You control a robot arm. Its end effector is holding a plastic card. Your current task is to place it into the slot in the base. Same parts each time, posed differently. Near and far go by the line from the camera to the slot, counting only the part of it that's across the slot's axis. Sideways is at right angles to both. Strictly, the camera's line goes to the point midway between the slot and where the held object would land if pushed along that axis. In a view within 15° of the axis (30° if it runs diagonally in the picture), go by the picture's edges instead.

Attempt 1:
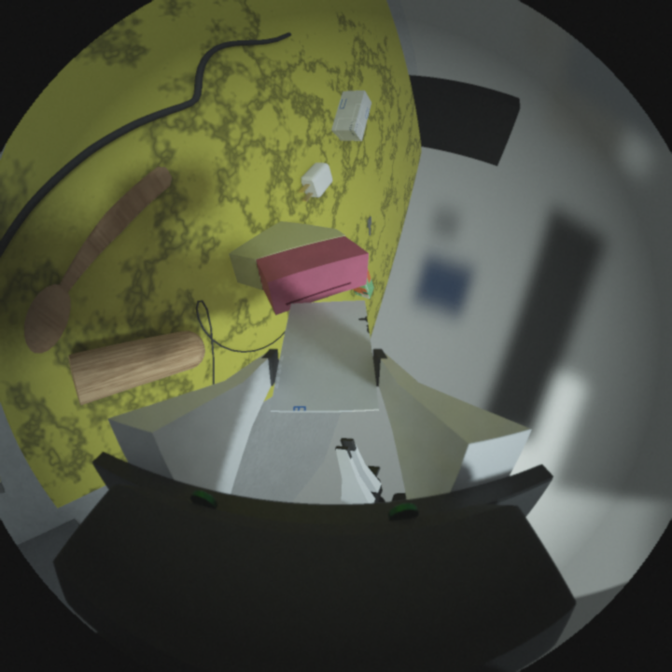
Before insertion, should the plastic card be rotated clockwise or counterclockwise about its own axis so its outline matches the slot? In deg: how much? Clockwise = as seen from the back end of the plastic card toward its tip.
Clockwise, 2 degrees

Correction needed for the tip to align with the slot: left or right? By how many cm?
Left, 0.04 cm

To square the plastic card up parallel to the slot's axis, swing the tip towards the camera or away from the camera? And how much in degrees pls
Towards, 16 degrees

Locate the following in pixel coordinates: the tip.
x=327, y=302

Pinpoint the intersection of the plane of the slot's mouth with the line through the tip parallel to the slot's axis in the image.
x=320, y=292

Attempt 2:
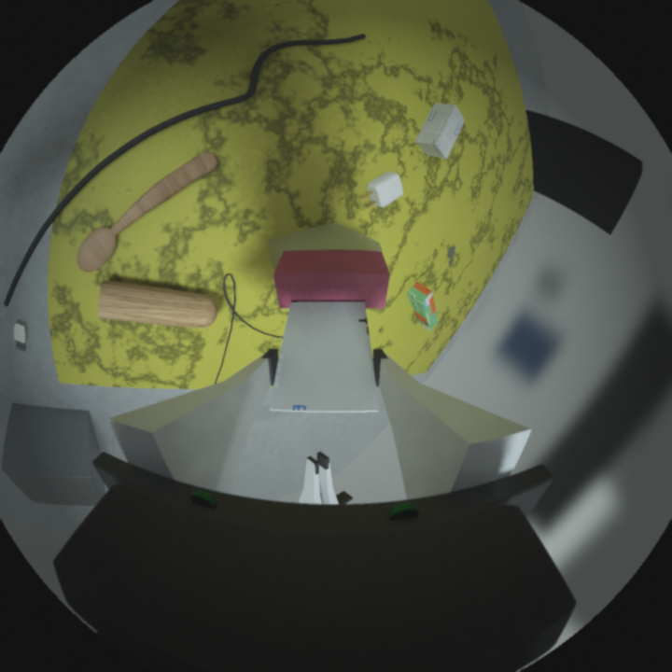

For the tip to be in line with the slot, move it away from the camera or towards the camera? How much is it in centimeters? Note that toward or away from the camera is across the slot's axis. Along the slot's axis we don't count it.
0.00 cm

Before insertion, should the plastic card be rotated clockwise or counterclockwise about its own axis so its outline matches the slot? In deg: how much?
0 degrees

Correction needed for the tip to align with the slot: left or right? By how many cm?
0.00 cm

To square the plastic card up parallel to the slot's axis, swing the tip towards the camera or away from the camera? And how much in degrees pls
0 degrees

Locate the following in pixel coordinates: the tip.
x=327, y=302

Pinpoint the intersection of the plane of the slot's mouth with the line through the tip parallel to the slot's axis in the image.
x=327, y=301

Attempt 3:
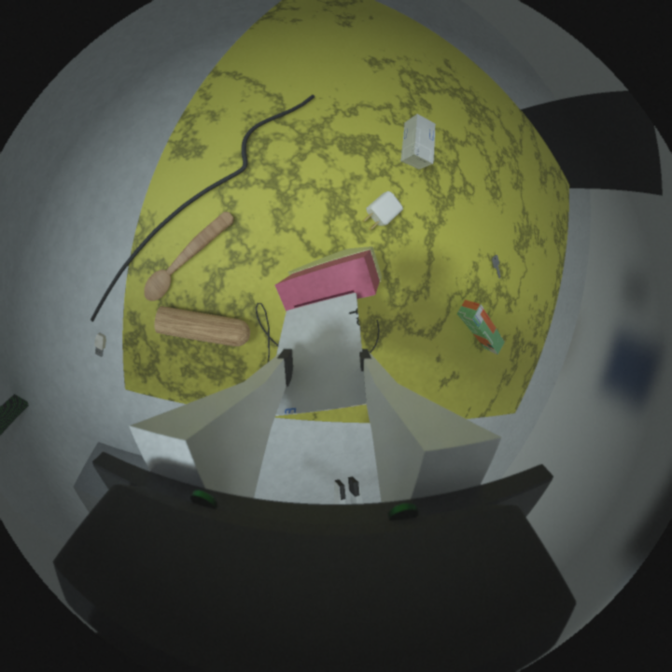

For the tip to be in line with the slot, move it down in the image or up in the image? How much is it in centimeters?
Down, 0.53 cm

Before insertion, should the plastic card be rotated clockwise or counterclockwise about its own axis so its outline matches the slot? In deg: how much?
Counterclockwise, 4 degrees

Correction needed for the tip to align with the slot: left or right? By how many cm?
Left, 0.44 cm

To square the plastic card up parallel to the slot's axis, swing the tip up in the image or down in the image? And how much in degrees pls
Down, 16 degrees

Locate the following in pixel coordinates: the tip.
x=320, y=302

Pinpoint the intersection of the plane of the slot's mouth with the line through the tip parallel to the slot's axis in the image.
x=327, y=293

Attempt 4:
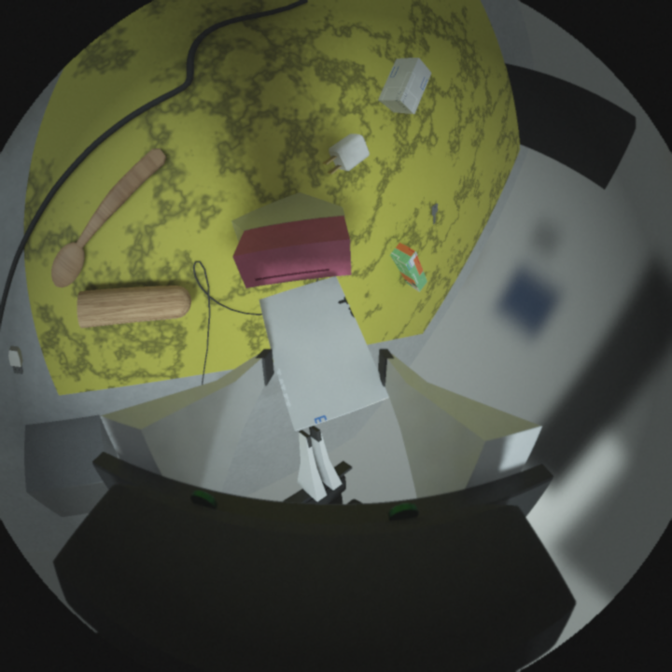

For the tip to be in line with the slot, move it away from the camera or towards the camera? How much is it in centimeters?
Away, 0.16 cm

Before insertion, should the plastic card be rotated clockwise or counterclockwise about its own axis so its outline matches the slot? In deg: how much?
Counterclockwise, 1 degree

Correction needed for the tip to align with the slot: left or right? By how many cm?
Left, 0.52 cm

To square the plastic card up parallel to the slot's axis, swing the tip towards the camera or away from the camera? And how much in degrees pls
Away, 10 degrees

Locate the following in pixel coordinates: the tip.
x=297, y=287

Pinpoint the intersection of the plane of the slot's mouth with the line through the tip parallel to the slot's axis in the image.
x=298, y=273

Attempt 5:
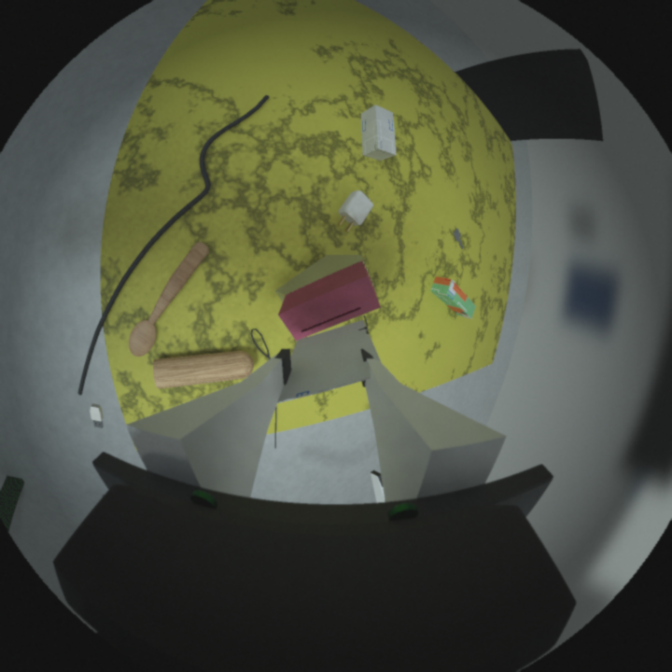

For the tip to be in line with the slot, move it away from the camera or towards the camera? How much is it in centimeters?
Away, 0.01 cm

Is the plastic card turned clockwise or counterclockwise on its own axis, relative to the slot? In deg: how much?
Clockwise, 7 degrees

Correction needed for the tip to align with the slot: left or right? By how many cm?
Left, 0.02 cm

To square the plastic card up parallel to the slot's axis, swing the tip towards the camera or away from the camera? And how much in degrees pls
Towards, 17 degrees

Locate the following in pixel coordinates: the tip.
x=329, y=330

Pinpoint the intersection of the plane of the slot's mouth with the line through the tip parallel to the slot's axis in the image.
x=330, y=320
